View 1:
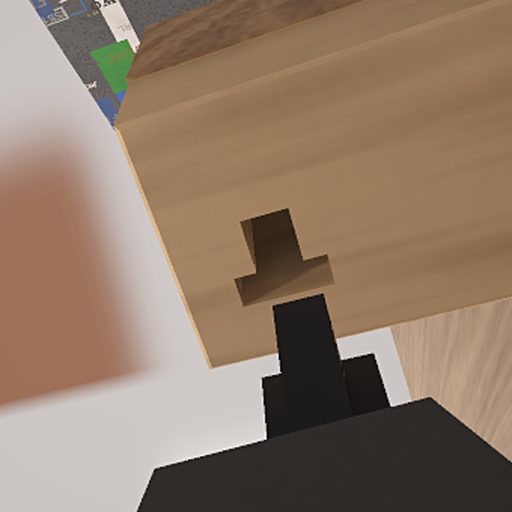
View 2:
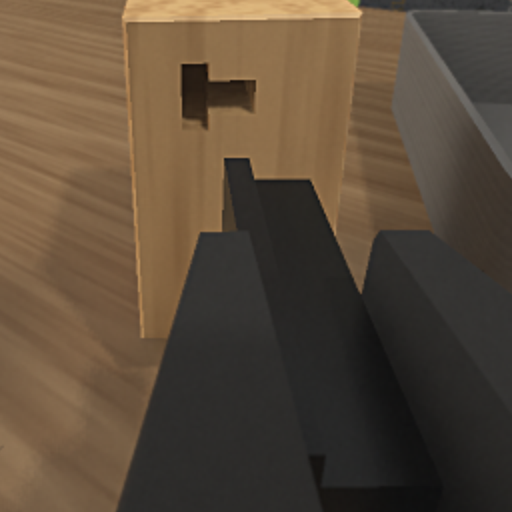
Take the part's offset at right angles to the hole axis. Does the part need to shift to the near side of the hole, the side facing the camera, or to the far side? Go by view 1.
far
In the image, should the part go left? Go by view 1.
Yes
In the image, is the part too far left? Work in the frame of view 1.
No
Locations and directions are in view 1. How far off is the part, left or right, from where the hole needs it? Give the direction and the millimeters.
2.0 mm right
